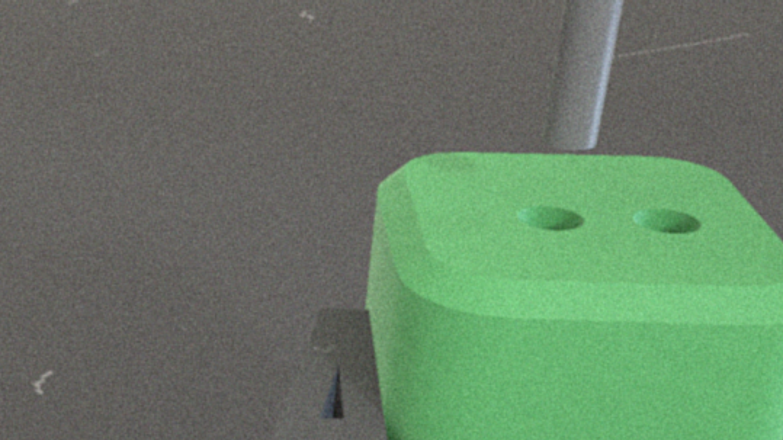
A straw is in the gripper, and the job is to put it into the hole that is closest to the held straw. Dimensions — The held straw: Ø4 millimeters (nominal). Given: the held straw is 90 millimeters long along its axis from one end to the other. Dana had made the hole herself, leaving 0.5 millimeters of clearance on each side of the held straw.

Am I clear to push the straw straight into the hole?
Yes. It's lined up and straight, so guide it straight in.

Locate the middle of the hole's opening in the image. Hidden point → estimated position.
(550, 218)

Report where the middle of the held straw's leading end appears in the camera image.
(568, 141)

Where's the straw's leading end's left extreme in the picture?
(541, 138)

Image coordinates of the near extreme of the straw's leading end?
(567, 149)

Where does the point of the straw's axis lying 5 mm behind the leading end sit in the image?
(580, 76)

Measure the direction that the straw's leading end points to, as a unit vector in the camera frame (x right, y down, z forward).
[0.00, 0.86, 0.51]

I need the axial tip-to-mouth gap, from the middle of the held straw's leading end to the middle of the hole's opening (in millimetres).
6 mm

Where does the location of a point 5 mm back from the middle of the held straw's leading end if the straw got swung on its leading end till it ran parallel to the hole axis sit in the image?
(579, 76)

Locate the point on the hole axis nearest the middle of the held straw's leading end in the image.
(564, 141)

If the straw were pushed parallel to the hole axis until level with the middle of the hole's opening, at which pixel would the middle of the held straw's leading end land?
(555, 218)

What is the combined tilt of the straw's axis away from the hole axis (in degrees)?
0°
